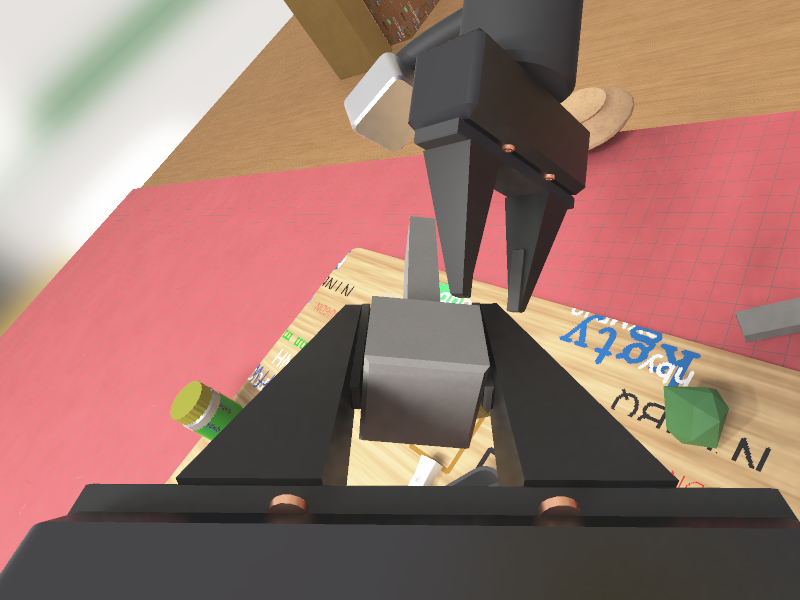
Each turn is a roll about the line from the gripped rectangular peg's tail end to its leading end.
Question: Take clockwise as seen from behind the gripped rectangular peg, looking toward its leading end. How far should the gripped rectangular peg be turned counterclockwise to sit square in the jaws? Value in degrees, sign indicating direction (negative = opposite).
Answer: 7

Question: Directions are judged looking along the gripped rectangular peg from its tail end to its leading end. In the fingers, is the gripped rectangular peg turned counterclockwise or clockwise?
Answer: Clockwise

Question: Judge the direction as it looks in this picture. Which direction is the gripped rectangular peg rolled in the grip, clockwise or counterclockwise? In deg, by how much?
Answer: 7 deg clockwise
